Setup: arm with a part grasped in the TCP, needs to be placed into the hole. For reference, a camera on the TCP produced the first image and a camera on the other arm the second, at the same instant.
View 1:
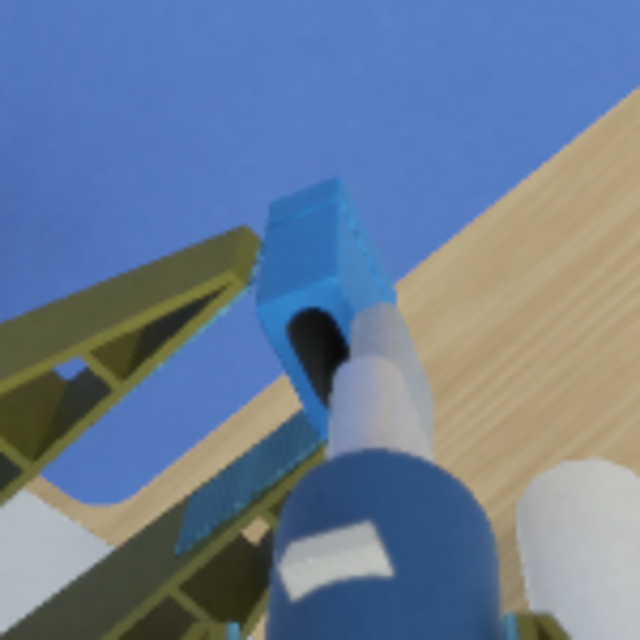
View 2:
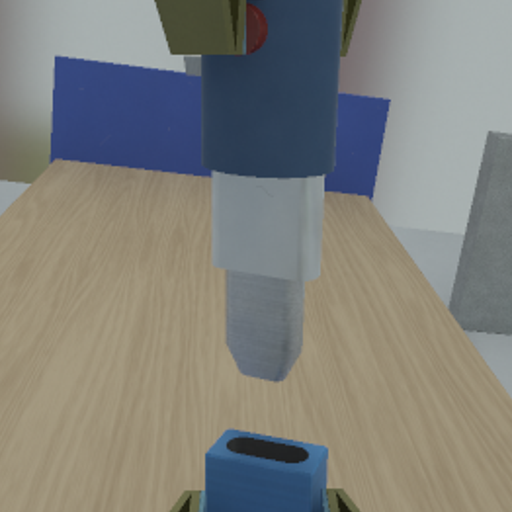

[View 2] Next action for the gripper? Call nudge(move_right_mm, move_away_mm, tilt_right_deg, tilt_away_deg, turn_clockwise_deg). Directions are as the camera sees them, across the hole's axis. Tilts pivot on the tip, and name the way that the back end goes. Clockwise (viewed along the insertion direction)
nudge(1.1, -12.1, -1, 2, -5)
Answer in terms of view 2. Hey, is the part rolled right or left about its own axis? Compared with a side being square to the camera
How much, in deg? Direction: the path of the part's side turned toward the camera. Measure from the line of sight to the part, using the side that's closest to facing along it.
left, 24.1 degrees
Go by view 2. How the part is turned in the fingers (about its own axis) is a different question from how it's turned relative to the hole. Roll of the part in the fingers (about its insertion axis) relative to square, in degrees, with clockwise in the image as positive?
-17.5°
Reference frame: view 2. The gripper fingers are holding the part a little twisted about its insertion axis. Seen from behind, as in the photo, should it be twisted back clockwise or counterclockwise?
Clockwise
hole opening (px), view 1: (328, 361)
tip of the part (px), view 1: (393, 336)
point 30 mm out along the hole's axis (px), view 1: (322, 492)
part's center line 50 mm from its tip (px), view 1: (386, 604)
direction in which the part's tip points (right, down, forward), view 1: [0.02, -0.40, 0.92]
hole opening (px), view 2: (267, 449)
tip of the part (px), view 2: (262, 374)
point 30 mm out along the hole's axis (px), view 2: (269, 299)
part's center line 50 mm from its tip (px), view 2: (268, 124)
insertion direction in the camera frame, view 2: [-0.01, 0.96, 0.29]
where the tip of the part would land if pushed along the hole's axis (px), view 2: (262, 420)
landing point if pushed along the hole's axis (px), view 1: (392, 298)
